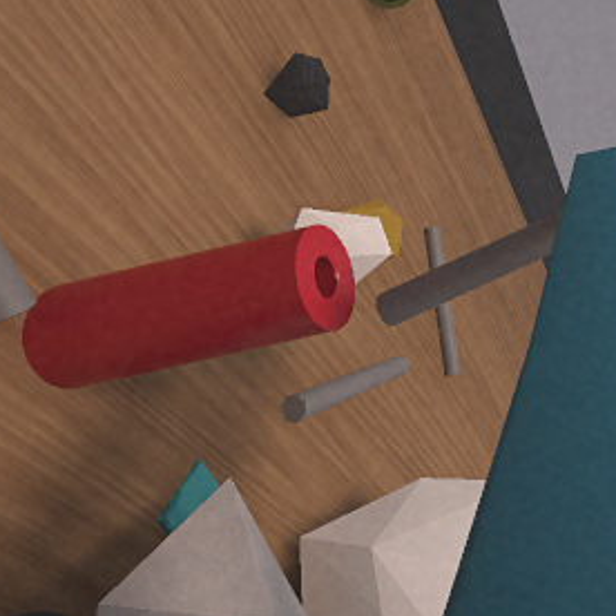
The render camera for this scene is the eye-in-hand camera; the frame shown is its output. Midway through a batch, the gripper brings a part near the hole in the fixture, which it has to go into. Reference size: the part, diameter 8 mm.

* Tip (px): [385, 310]
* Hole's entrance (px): [327, 277]
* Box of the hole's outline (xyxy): [315, 256, 338, 297]
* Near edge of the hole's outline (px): [316, 278]
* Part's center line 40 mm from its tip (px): [546, 236]
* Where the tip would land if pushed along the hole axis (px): [376, 312]
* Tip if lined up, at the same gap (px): [336, 274]

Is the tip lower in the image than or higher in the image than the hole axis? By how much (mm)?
Lower, 9.5 mm

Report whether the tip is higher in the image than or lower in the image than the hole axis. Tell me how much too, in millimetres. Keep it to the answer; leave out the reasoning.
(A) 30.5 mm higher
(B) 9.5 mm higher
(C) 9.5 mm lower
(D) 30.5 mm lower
C

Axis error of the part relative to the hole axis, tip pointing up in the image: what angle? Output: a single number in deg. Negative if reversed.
-12

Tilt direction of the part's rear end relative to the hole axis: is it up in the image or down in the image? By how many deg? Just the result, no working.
Up, 12°

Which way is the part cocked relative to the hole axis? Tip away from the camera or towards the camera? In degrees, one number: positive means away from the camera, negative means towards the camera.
0

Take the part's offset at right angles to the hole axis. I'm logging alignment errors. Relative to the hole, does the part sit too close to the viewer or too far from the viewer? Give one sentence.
It sits too far from the viewer.

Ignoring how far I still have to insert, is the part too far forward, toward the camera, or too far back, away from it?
It's too far back.
